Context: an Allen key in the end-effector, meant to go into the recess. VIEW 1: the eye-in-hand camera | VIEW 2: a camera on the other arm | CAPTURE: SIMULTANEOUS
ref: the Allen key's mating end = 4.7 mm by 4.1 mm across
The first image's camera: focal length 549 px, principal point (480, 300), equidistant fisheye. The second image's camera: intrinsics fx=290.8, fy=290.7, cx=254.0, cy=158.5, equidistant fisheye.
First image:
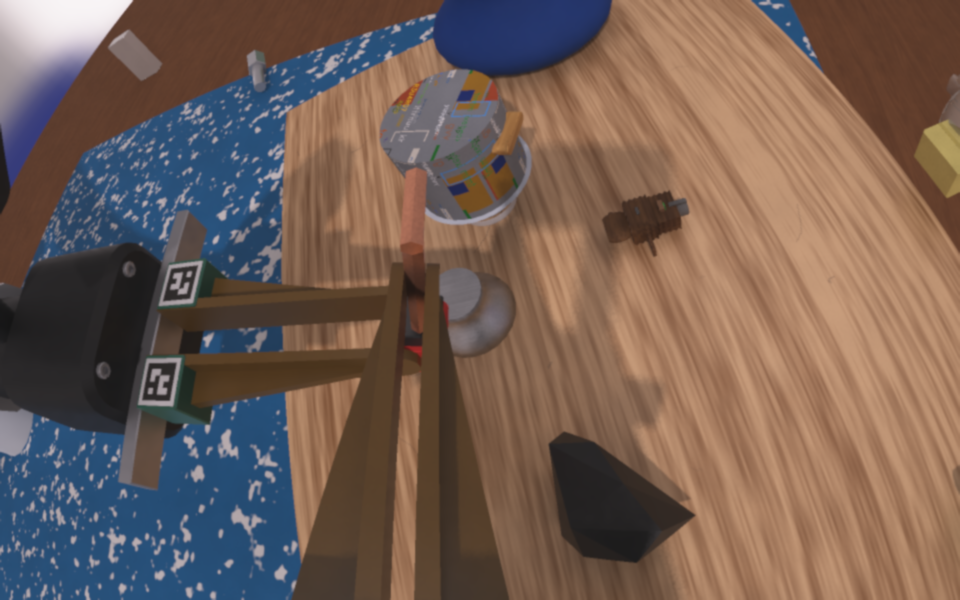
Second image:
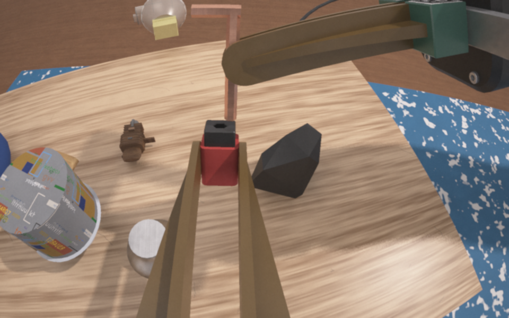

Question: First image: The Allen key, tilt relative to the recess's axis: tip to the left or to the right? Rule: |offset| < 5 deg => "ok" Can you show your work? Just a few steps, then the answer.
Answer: Tip at (419, 325)
30 mm back along its center line: (414, 266)
If it were straight, that would be at (417, 267)
The difference has a component of 2.8 px to the left
At about 5.05 px/mm, that's 2.8 / 5.05 = 0.6 mm
Its rear end leans asin(0.6 / 30) = 1° that way, so its tip points to the right
Final answer: ok
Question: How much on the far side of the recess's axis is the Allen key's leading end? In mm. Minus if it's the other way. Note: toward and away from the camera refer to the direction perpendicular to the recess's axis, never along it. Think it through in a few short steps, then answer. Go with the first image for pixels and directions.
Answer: The first image: tip at (419, 325), recess at (421, 315)
The second image: tip at (230, 119), recess at (220, 125)
Let g be the gap along the axis, d the offset away from the first image's camera, and s the offset to the right in the first image
s ≈ -0.4 mm
In the first image it looks -2.5 mm out along the axis: 0.4 g + 0.92 d = -2.5
In the second image it looks 2.3 mm out along the axis: 0.91 g - 0.02 d + 0.41 s = 2.3
Solving: g = 2.6 mm, d = -3.9 mm
Final answer: -3.9
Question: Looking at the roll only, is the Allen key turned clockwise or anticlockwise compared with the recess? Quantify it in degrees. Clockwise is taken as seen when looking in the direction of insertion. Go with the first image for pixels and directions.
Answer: 0 deg
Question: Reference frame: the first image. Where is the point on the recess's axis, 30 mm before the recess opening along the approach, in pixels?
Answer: (419, 256)
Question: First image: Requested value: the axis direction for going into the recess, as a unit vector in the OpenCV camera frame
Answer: [-0.08, 0.42, 0.90]
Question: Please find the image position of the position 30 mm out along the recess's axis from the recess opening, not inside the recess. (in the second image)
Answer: (221, 48)
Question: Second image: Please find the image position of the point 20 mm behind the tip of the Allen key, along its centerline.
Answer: (231, 69)
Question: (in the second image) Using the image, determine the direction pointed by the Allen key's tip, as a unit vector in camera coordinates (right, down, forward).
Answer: [-0.06, 0.85, 0.53]
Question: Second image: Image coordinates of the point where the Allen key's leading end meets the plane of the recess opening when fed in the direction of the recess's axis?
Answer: (230, 125)
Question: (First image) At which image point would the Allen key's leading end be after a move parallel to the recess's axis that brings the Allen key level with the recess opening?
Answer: (420, 329)
